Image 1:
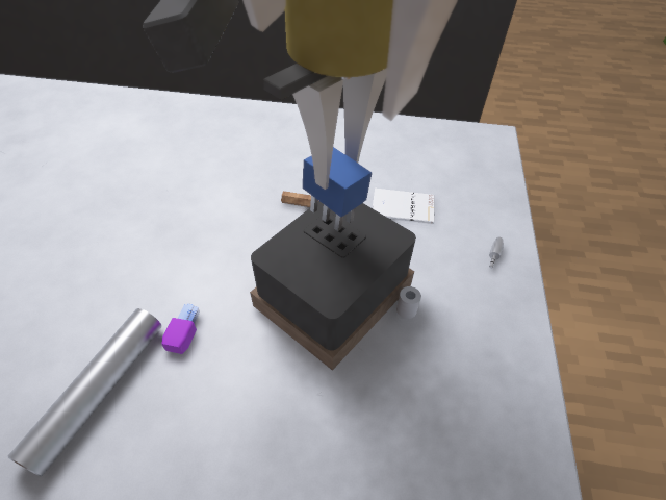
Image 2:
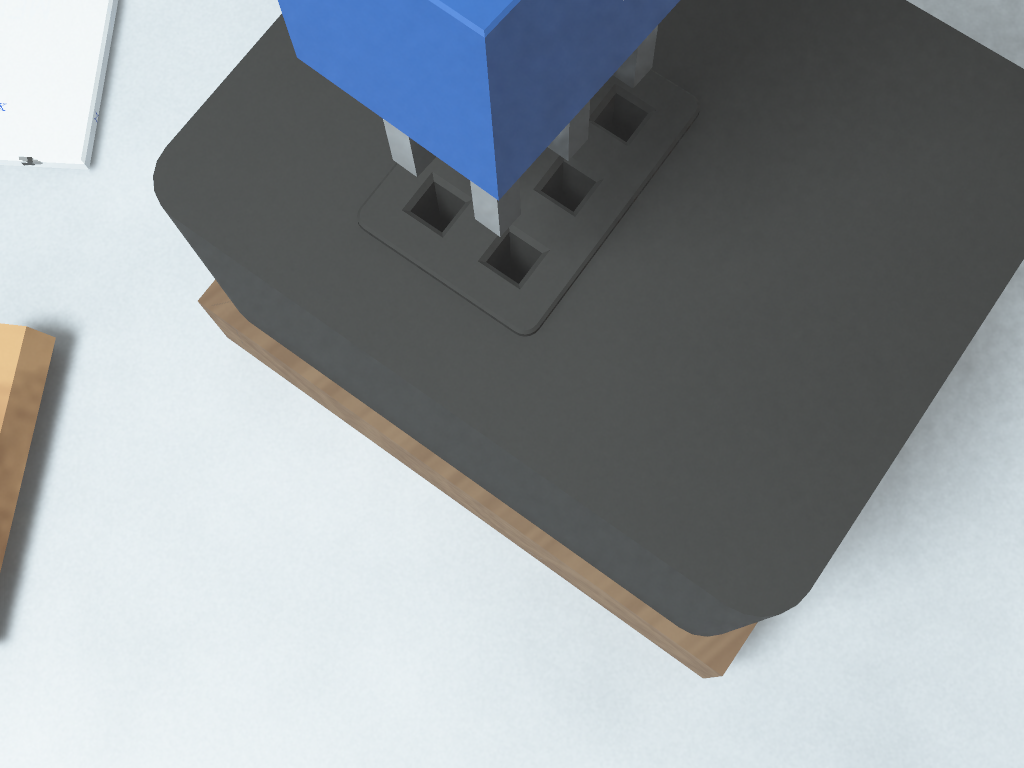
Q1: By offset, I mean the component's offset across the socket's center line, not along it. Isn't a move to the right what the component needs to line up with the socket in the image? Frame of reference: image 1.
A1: Yes

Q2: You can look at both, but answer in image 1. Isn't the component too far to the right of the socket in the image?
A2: No

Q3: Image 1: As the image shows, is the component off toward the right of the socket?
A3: No

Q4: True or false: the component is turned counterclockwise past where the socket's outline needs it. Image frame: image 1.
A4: False

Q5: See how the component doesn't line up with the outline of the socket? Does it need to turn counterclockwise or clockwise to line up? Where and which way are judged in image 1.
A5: counterclockwise

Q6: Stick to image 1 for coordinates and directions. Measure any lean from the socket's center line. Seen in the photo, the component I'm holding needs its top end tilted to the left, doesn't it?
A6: Yes

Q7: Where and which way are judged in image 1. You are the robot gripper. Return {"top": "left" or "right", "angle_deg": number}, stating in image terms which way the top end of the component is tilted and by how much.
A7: {"top": "right", "angle_deg": 4}

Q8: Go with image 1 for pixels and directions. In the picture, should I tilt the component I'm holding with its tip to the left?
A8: No

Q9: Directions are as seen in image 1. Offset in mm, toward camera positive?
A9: -1.0 mm
